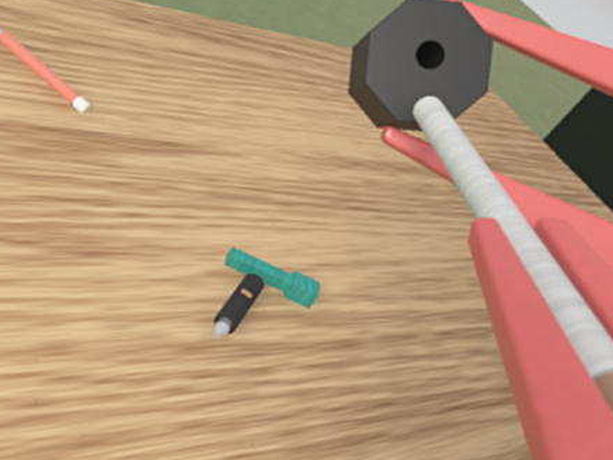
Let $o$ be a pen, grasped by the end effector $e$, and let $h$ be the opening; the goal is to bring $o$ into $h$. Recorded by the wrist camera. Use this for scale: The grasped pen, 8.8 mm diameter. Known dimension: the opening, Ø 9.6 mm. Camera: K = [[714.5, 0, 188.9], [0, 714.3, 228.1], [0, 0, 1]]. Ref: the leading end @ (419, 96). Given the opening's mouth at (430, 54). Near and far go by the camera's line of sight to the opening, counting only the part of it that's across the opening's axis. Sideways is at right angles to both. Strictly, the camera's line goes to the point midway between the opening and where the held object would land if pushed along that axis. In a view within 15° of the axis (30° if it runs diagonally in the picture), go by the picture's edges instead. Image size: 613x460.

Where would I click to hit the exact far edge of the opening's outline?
(443, 48)
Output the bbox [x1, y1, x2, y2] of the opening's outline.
[415, 40, 445, 69]
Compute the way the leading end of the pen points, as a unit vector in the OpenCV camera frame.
[0.03, -0.53, 0.85]
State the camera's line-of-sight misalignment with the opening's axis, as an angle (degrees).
19
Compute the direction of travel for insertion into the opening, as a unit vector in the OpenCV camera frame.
[0.03, -0.07, 1.00]
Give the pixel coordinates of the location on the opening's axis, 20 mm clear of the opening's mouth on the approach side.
(450, 43)
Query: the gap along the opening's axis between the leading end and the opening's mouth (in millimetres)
5.7
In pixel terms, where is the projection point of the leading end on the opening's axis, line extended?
(435, 51)
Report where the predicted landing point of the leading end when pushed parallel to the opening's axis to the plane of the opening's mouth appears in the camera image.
(414, 98)
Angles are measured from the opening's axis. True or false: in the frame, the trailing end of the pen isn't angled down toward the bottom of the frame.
False
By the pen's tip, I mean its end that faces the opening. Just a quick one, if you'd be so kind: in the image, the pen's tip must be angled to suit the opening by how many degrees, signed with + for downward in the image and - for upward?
+25°
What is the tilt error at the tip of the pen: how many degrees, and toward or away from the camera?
13° away from the camera
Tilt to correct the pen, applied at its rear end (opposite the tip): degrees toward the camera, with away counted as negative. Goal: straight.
-13°
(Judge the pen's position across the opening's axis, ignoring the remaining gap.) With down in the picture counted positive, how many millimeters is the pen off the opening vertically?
10.5 mm
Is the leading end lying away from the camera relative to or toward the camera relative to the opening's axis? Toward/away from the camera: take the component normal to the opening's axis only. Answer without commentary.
toward
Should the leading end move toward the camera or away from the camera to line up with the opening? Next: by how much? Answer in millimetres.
10.7 mm away
